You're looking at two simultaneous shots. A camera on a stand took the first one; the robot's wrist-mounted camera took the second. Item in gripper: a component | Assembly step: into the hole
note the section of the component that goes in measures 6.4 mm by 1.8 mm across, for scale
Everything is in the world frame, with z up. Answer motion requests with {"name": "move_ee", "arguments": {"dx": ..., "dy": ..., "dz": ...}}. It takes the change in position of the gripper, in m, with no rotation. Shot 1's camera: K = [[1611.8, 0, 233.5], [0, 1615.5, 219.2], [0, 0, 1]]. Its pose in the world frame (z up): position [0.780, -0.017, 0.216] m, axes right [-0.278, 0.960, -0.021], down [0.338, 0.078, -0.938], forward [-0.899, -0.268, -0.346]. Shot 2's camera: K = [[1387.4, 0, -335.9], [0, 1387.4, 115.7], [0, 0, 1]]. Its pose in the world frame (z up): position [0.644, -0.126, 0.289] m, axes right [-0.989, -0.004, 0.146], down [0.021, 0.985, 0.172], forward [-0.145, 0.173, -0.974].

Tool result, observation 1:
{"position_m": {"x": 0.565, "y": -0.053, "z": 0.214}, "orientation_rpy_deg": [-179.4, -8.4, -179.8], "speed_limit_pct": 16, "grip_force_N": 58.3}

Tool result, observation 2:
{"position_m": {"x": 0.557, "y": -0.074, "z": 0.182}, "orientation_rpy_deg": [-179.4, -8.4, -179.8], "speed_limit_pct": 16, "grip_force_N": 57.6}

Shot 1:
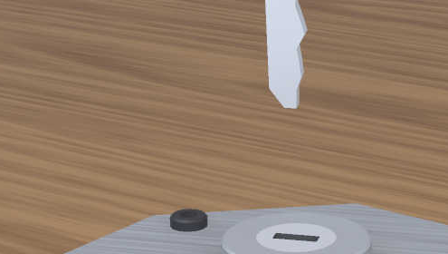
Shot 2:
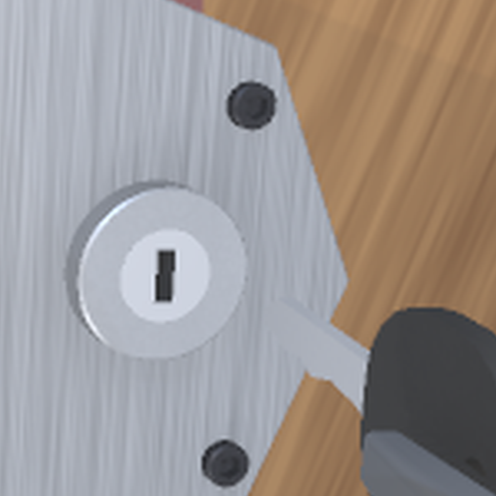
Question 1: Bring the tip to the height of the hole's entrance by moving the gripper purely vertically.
{"name": "move_ee", "arguments": {"dx": 0.000, "dy": 0.000, "dz": -0.020}}
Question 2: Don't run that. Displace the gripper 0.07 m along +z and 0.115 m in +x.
{"name": "move_ee", "arguments": {"dx": 0.115, "dy": 0.000, "dz": 0.070}}
